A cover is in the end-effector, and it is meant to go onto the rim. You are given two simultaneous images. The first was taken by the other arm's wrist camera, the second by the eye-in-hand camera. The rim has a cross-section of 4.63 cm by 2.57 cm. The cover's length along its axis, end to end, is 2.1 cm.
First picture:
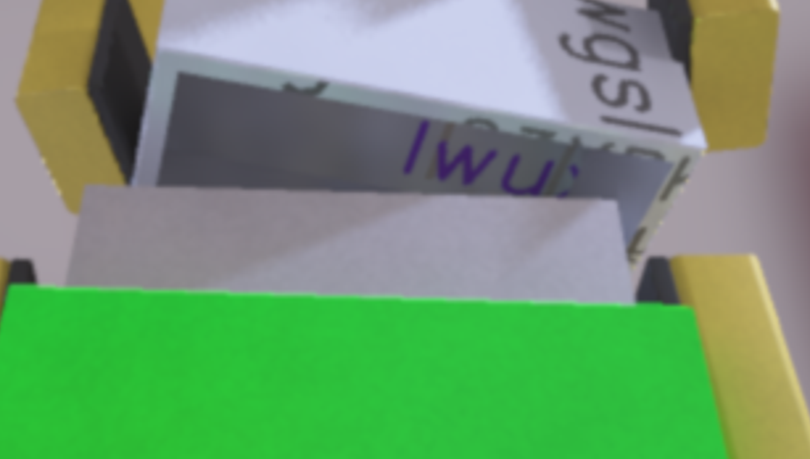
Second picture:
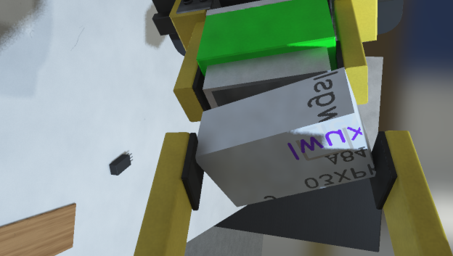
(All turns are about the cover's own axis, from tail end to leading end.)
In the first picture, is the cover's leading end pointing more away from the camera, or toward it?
Toward
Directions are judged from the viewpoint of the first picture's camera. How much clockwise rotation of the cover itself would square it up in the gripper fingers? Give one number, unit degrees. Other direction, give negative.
-23
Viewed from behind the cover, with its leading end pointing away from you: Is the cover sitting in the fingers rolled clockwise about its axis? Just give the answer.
No
